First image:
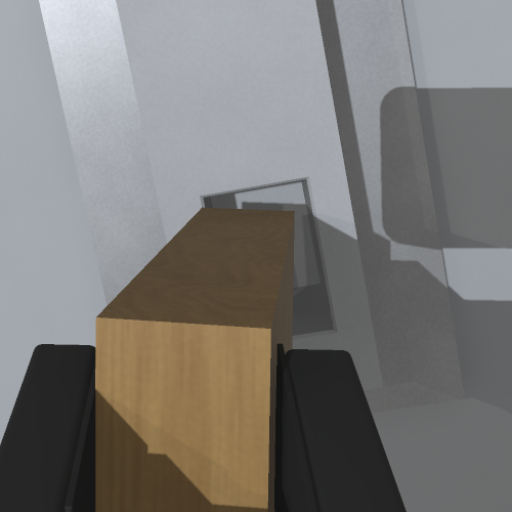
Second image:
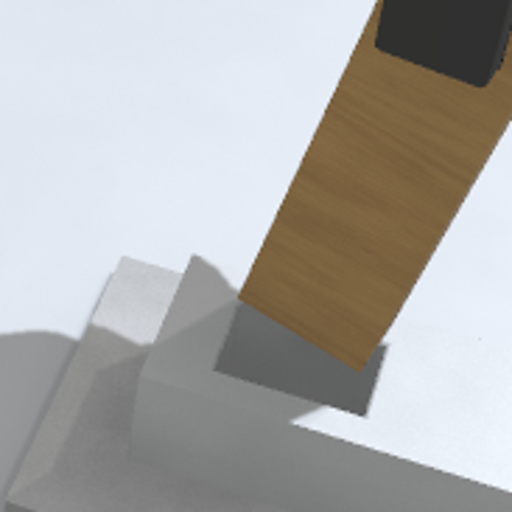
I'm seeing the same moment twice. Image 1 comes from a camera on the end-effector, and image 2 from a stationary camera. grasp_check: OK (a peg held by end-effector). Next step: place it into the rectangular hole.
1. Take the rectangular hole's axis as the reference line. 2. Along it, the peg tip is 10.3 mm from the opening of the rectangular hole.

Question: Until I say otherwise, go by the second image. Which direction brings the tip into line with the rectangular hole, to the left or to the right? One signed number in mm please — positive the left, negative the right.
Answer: 0
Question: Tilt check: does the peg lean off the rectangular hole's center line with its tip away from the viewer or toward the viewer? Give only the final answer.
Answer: Toward
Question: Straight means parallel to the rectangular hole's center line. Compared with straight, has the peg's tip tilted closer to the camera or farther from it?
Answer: Closer to the camera.
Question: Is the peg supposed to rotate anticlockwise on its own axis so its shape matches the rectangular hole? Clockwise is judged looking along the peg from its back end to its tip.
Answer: Yes
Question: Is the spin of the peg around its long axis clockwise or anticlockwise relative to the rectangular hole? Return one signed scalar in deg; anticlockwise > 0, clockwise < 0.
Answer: -11
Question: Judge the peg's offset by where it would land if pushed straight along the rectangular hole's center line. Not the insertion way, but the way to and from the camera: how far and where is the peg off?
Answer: 6 mm too far from the camera
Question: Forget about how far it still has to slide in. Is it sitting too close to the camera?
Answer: No
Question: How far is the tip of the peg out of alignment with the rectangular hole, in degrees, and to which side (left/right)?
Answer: 10 degrees, left
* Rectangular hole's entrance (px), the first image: [269, 264]
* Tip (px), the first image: [246, 283]
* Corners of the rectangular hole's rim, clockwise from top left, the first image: [203, 198], [306, 179], [334, 330], [232, 346]
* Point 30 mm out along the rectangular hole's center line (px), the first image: [277, 314]
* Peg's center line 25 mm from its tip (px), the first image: [236, 310]
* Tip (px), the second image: [315, 311]
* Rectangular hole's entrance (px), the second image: [301, 356]
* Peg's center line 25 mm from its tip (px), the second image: [354, 237]
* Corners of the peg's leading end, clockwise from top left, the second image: [273, 253], [392, 324], [359, 372], [236, 298]
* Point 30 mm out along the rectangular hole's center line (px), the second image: [324, 269]
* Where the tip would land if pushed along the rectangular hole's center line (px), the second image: [307, 340]
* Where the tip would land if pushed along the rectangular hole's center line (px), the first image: [245, 268]
